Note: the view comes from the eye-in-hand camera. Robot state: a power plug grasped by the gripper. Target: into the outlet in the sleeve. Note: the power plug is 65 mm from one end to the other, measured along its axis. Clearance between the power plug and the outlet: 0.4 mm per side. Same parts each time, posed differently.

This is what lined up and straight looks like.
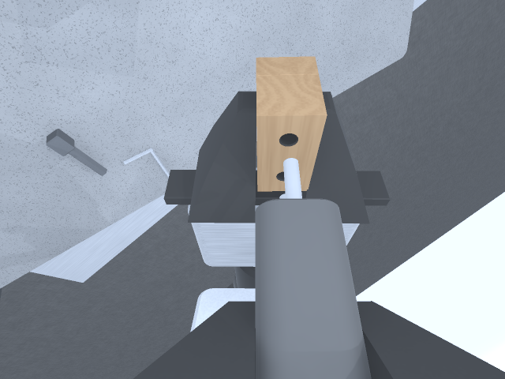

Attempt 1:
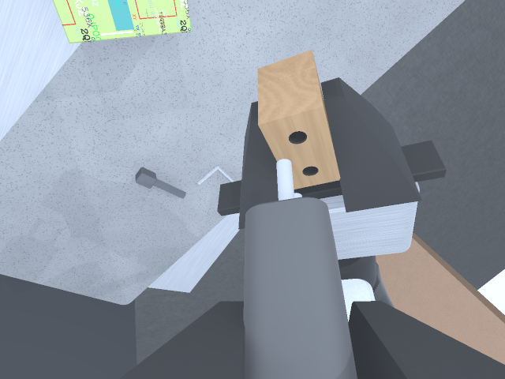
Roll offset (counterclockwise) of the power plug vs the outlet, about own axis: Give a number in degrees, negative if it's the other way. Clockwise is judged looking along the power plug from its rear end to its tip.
-4
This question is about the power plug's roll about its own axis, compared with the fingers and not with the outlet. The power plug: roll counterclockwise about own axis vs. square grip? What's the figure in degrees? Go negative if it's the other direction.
16
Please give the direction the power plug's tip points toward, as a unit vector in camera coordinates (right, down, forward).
[0.00, -0.84, 0.55]

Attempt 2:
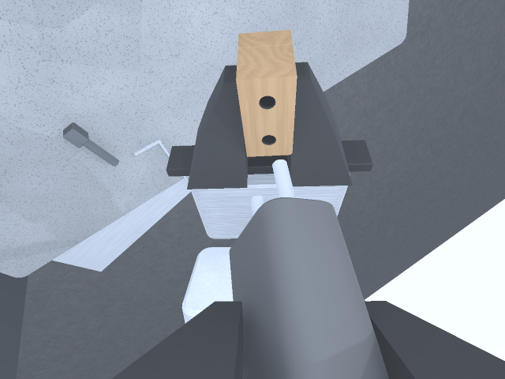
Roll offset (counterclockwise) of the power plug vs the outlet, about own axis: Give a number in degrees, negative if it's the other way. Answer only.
-24
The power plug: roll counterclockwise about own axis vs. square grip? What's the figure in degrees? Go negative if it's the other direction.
-21
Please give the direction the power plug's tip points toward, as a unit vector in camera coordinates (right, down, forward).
[-0.12, -0.83, 0.55]

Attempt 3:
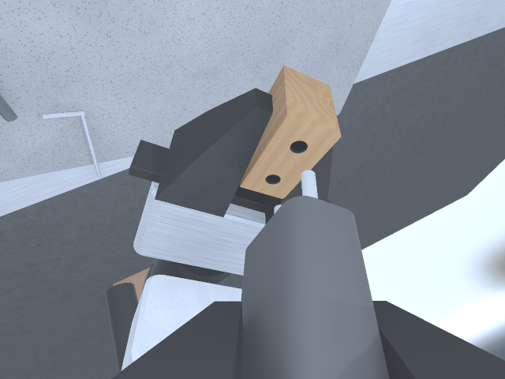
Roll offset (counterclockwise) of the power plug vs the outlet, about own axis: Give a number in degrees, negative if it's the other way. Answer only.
1
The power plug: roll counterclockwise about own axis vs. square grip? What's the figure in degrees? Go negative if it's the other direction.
-24
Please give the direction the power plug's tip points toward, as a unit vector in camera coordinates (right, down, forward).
[0.07, -0.74, 0.67]

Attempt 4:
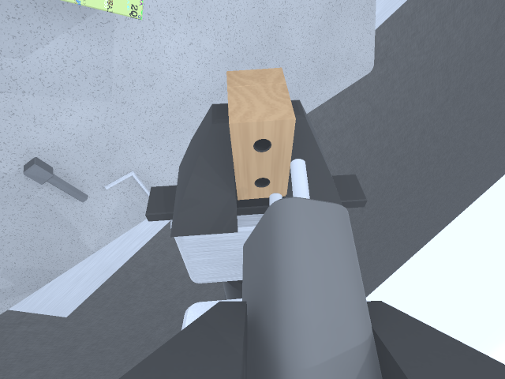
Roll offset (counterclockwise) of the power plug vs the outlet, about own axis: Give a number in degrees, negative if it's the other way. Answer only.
-17
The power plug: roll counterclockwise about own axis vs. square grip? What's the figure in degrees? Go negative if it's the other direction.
-17
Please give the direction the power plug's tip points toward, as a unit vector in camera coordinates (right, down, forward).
[0.00, -0.84, 0.55]

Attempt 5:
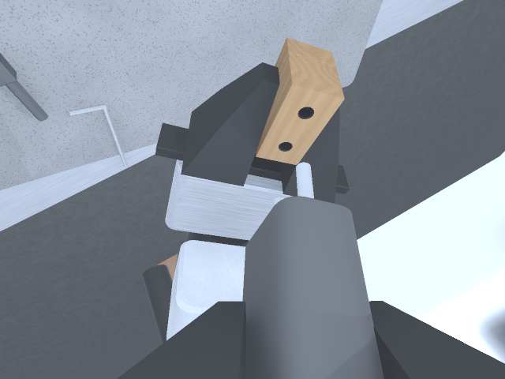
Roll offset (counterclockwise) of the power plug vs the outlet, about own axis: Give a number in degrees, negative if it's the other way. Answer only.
0
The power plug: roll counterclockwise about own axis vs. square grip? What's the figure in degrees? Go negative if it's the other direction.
-19
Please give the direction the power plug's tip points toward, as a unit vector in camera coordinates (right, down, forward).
[0.04, -0.80, 0.59]

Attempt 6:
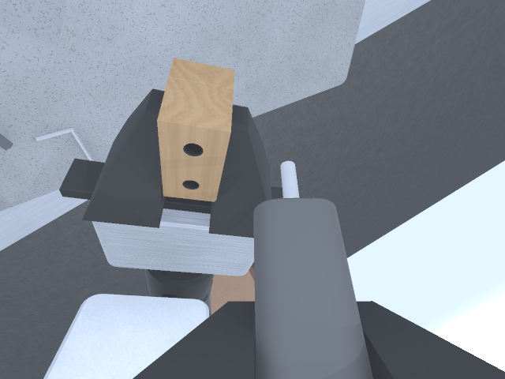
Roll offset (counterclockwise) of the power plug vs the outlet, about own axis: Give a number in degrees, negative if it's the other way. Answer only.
14
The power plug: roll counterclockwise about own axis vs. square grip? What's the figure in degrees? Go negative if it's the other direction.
0
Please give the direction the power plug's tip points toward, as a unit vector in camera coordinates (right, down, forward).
[-0.01, -0.81, 0.59]

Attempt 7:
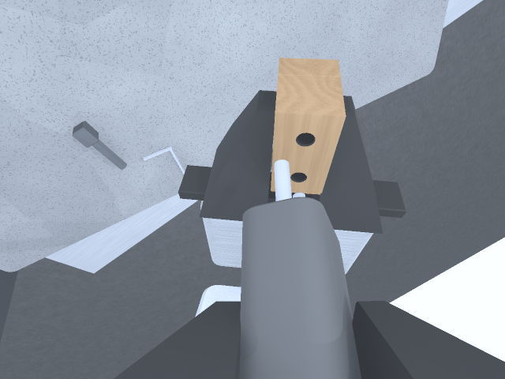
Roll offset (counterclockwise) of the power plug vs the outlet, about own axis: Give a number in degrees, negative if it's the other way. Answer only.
22
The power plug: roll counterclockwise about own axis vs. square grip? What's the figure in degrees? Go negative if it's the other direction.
22
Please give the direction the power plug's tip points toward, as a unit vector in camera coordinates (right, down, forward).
[0.00, -0.84, 0.55]
